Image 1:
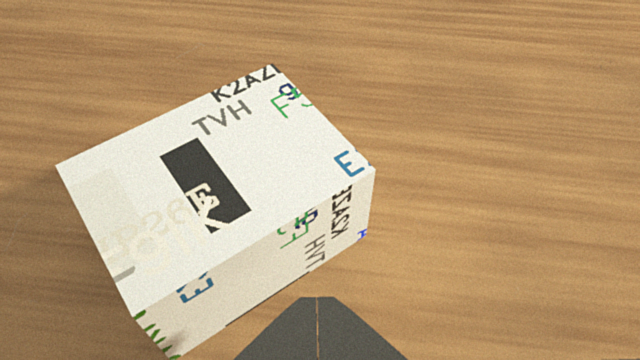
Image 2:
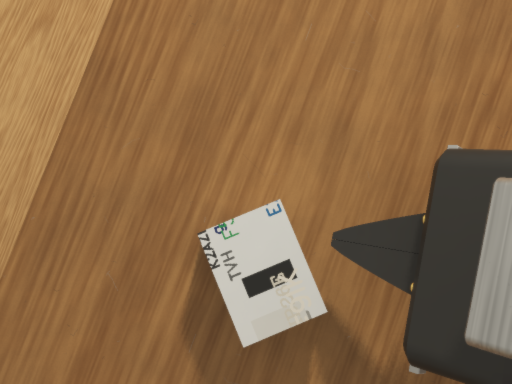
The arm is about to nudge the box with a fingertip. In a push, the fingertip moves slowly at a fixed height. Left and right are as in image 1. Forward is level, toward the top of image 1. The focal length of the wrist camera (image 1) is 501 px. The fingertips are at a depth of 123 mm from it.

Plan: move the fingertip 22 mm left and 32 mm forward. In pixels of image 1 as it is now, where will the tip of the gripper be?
(238, 205)

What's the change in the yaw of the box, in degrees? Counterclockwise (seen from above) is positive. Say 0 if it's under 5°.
0
